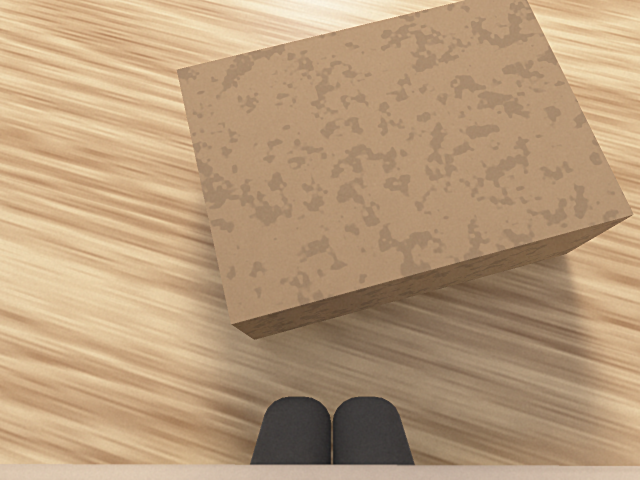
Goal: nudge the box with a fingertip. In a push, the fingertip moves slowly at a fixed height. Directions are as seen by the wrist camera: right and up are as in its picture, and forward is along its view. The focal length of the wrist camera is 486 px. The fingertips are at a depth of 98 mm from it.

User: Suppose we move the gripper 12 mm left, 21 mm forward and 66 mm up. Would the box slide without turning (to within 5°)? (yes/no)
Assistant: no

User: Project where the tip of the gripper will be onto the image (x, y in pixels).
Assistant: (282, 119)

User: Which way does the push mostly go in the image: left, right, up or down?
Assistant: up

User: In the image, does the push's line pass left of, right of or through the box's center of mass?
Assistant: Left of it

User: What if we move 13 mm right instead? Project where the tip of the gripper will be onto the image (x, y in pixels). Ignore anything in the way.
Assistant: (394, 422)

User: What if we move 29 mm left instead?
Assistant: (187, 422)
